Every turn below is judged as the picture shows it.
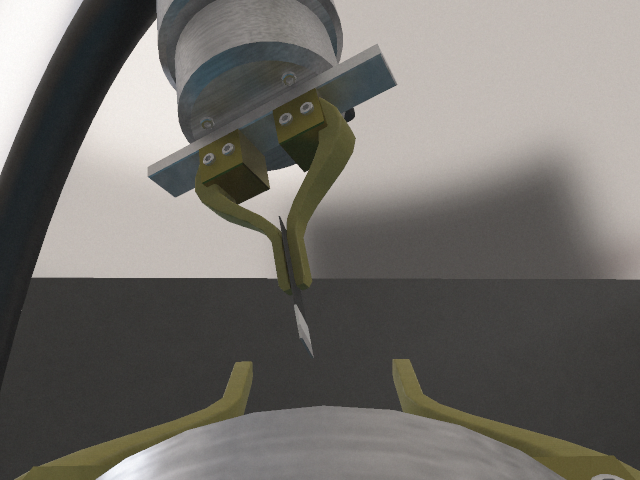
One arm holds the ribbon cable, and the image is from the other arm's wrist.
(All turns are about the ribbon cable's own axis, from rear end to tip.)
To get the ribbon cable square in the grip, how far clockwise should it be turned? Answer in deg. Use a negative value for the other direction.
-16.3

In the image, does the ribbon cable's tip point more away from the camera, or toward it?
Toward
